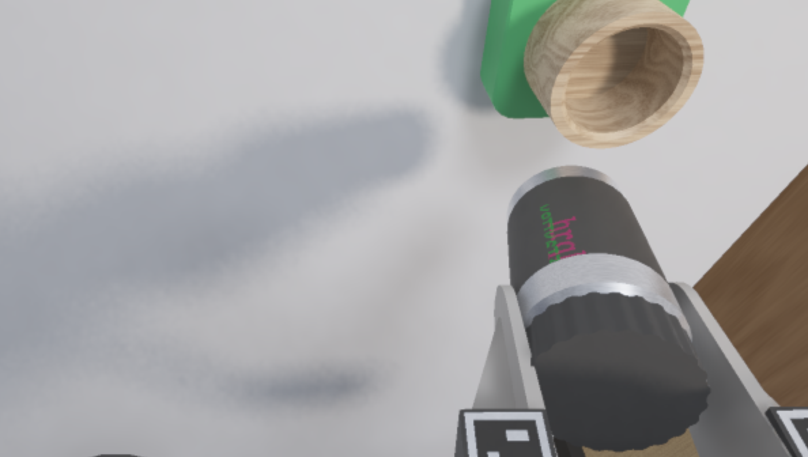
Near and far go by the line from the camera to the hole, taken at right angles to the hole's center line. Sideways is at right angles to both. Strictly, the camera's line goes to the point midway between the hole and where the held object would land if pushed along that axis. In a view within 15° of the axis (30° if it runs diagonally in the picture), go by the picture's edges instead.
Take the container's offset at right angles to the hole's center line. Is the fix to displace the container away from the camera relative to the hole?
No
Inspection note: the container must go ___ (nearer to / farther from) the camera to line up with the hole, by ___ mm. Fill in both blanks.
Nearer to, 9 mm
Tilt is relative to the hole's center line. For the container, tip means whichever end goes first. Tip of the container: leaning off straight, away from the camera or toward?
Away
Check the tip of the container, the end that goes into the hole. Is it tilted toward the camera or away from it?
Away from it
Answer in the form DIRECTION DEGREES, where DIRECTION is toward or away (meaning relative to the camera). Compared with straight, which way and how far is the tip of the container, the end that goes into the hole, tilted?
away 19
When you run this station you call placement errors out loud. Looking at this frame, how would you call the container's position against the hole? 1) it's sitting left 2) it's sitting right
1
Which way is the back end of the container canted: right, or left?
It's canted left.
